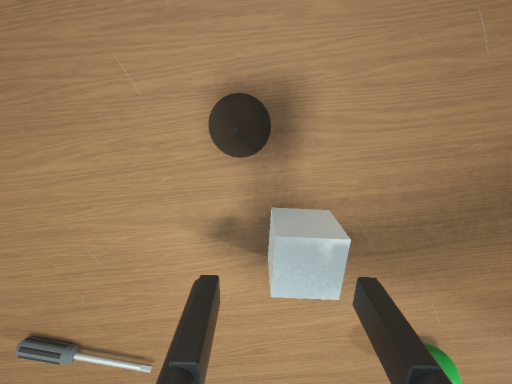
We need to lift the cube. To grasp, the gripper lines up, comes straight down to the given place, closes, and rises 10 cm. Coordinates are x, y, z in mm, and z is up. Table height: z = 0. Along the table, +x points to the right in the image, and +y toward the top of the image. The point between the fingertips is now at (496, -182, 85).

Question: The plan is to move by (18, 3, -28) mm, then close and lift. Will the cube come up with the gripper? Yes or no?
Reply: No

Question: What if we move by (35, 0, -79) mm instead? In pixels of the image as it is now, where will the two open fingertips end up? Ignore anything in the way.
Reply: (278, 220) and (359, 221)

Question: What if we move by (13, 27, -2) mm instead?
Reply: (246, 239) and (388, 241)

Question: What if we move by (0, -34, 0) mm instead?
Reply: (223, 341) and (345, 343)

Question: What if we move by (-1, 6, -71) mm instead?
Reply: (232, 217) and (318, 218)

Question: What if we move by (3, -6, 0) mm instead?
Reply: (226, 298) and (358, 300)

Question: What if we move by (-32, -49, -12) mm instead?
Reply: (173, 341) and (282, 343)

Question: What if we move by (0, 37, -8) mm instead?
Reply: (218, 213) and (358, 215)

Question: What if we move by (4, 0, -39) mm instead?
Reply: (235, 247) and (337, 248)
